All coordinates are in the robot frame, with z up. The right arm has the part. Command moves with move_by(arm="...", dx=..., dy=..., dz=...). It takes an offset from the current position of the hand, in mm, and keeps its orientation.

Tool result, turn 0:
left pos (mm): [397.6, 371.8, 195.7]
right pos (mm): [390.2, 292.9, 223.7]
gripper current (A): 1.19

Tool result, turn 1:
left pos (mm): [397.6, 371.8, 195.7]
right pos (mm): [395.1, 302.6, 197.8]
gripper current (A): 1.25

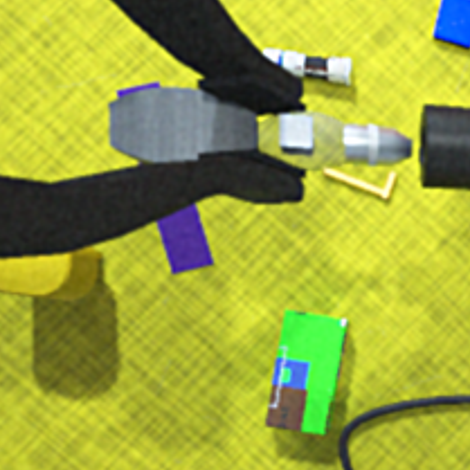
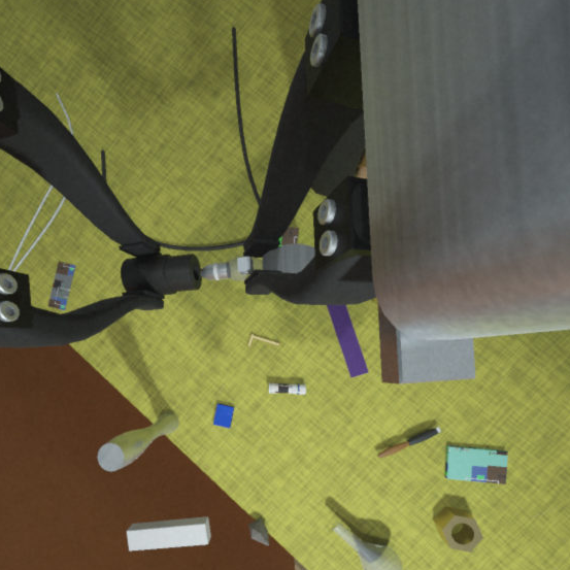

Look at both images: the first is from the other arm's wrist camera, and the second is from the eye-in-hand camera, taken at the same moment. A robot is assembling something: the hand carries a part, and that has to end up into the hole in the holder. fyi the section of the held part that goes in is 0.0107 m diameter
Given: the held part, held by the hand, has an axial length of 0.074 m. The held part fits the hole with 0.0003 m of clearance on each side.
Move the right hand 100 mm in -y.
move_by(arm="right", dx=0.0, dy=-100.0, dz=0.0)
